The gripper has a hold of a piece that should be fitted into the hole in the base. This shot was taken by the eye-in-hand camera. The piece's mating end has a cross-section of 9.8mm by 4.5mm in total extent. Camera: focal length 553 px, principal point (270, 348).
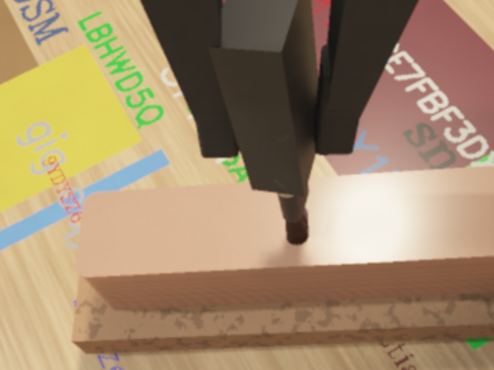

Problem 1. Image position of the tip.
(296, 203)
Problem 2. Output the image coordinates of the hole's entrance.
(297, 224)
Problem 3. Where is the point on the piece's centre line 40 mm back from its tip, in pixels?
(266, 44)
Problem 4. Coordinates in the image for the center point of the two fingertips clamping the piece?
(276, 141)
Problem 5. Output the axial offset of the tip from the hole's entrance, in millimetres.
8.7 mm
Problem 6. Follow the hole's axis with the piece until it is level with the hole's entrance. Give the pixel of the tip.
(298, 225)
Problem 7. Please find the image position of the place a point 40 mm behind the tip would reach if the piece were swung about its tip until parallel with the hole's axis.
(281, 41)
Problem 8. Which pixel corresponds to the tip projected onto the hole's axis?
(295, 202)
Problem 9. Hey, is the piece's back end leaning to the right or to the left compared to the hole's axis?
Left
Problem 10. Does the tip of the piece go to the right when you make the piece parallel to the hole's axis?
No
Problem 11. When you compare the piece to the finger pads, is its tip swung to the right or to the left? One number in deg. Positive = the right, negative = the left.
9
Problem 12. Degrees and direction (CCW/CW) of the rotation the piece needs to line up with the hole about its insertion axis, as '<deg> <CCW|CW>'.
15 CCW
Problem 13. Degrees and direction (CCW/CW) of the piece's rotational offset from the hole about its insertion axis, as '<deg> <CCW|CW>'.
15 CW
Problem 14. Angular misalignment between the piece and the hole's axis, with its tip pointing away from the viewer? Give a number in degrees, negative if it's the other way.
0
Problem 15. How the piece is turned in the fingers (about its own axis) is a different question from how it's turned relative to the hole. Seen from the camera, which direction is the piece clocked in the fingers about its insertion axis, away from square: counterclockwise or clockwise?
clockwise
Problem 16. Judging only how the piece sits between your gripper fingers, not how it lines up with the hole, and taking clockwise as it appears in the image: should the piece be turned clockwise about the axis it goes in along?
No
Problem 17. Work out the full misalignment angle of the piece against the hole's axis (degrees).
3 degrees
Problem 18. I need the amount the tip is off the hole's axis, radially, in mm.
0.4 mm
